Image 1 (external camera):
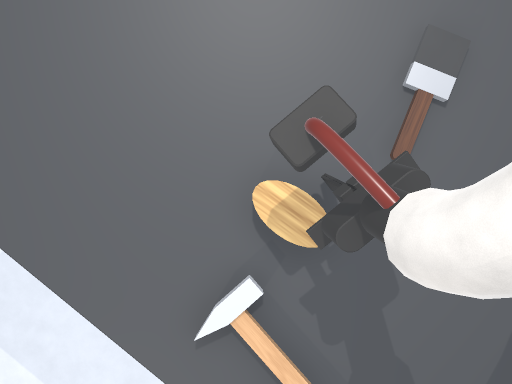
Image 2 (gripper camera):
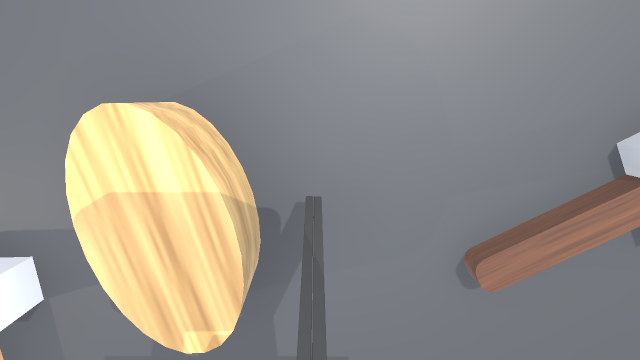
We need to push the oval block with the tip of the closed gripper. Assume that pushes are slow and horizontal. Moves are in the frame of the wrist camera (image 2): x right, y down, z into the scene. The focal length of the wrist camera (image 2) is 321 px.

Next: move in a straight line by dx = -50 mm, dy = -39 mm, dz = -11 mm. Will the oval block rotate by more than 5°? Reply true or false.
true
